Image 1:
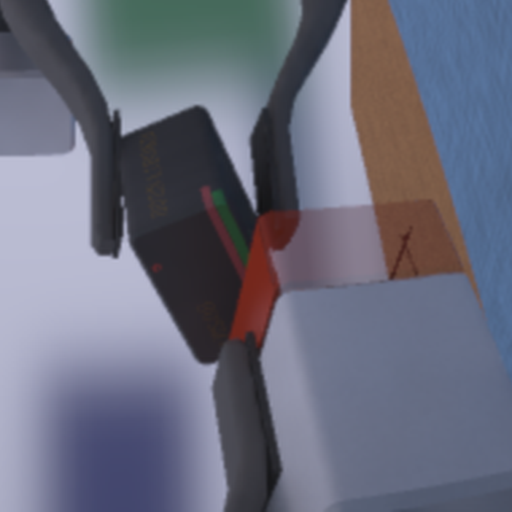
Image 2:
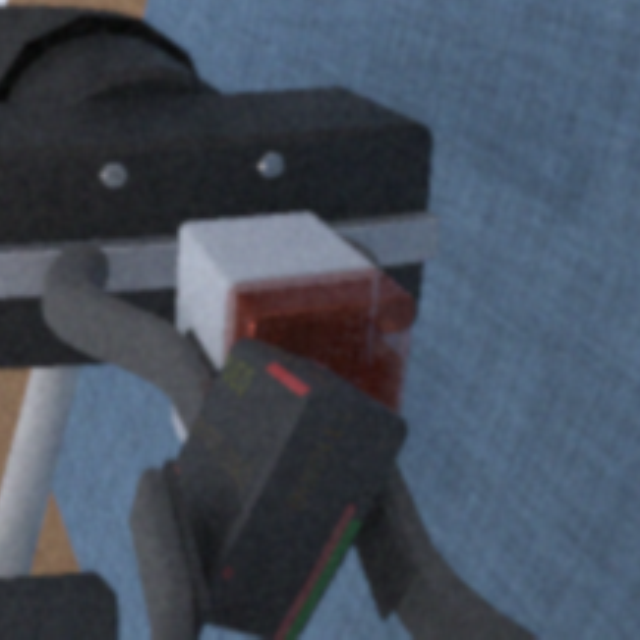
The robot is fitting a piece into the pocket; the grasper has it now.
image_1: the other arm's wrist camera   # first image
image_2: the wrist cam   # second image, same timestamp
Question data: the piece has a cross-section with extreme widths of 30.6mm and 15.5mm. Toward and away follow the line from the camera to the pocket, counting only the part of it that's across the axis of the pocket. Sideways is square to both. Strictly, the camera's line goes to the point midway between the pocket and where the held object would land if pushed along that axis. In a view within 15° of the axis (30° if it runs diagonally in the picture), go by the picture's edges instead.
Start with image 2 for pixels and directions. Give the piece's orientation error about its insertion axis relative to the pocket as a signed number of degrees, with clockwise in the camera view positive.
26.0°
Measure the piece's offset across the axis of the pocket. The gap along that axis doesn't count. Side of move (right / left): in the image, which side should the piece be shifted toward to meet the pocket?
Right
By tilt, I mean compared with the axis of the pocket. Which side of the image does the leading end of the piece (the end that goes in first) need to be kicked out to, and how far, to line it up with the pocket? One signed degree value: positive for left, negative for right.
-6.3°
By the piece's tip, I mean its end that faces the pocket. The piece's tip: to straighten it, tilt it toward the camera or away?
Toward, by 7.5°.
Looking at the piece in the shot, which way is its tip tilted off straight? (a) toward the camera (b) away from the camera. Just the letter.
b
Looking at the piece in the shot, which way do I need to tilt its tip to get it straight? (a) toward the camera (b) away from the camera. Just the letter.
a
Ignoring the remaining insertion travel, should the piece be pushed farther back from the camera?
Yes.
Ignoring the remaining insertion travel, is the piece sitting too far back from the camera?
No.
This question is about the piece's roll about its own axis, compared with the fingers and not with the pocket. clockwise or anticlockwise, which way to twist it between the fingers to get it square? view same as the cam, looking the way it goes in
anticlockwise
